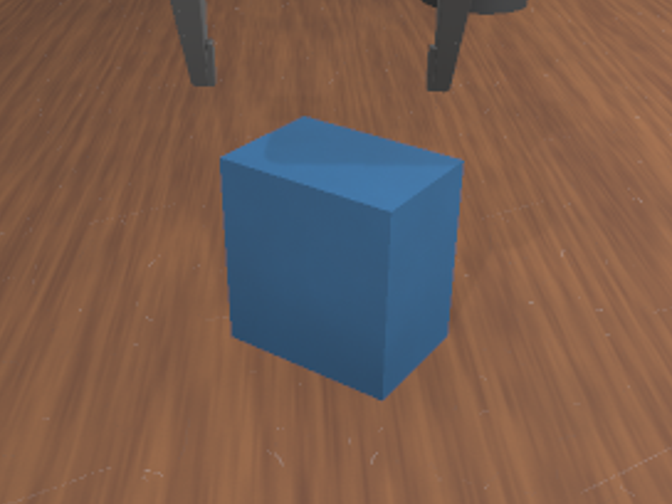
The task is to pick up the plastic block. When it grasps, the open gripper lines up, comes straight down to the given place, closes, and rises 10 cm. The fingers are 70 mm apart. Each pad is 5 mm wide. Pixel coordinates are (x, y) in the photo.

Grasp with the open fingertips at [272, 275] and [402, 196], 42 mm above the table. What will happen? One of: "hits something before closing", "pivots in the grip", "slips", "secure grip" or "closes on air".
secure grip
